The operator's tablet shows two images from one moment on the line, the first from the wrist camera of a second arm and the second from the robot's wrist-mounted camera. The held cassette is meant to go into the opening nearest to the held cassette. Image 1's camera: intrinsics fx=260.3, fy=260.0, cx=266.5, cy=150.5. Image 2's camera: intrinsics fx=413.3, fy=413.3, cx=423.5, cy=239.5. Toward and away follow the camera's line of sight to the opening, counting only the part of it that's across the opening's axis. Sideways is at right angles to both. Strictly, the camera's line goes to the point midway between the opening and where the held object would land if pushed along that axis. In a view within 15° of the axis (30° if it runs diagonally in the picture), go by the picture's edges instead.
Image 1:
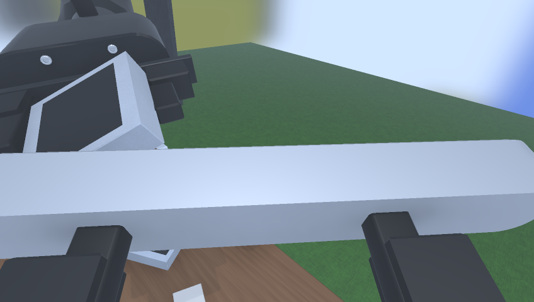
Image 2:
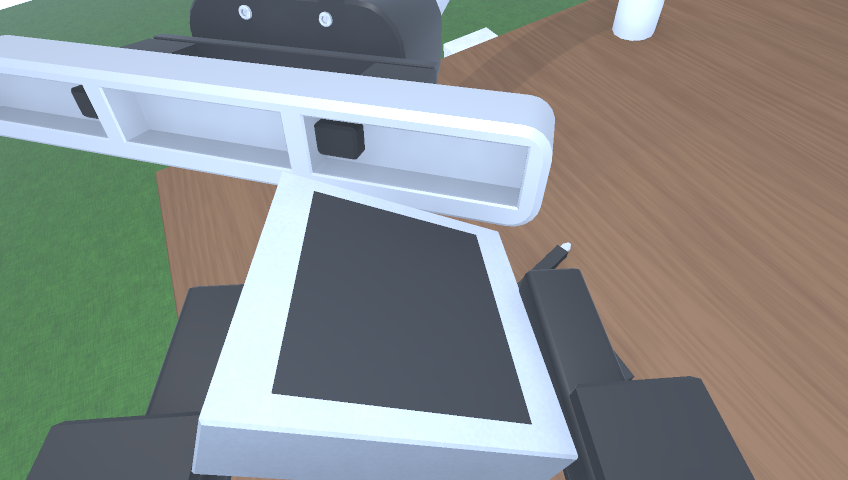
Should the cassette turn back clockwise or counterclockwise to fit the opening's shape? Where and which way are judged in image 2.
counterclockwise
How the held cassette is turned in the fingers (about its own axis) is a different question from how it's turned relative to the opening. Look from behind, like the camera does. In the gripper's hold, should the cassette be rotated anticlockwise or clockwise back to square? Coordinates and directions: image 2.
It should be rotated anticlockwise by 20.9 degrees.
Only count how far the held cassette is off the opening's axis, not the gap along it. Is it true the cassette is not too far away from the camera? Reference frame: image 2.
No
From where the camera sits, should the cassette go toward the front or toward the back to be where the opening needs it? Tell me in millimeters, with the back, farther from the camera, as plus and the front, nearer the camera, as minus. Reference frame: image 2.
-13.0 mm
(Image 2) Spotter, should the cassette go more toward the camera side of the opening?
Yes
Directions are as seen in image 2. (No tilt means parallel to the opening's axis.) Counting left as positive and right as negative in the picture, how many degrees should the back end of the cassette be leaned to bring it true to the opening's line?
18.8°
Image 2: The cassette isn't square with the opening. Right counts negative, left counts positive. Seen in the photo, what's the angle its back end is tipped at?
-18.8°
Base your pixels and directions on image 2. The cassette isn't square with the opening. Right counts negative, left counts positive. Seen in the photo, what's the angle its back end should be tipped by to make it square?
18.8°
